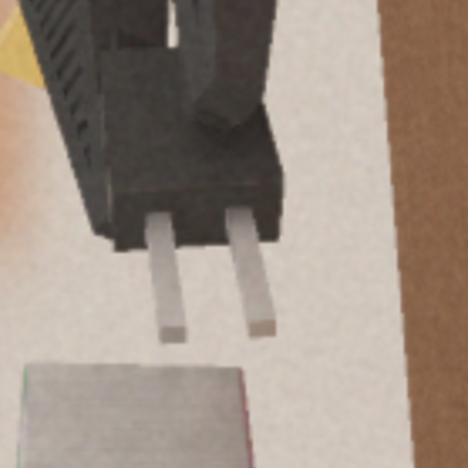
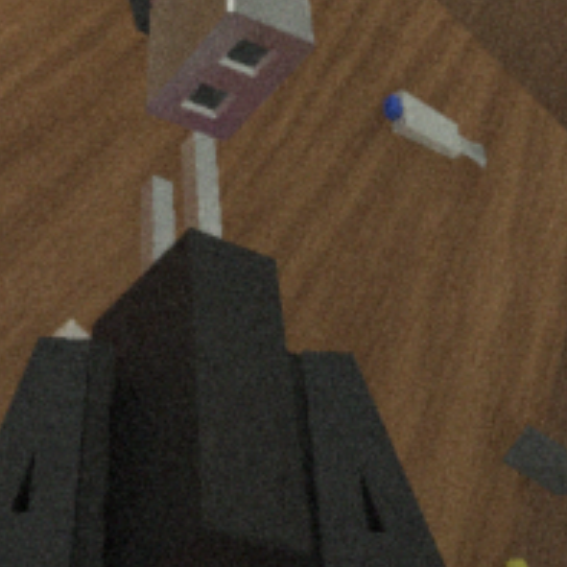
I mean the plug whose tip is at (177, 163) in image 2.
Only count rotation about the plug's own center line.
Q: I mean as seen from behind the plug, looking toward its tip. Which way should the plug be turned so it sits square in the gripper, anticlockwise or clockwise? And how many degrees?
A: 29.4 deg anticlockwise
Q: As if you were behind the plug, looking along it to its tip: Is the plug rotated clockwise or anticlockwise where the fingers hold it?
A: Clockwise
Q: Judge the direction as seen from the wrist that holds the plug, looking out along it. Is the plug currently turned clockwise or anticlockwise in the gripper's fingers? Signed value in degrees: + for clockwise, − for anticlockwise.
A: +29.4
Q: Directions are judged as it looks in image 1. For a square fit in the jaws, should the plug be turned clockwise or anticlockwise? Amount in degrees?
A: 29.4 deg clockwise
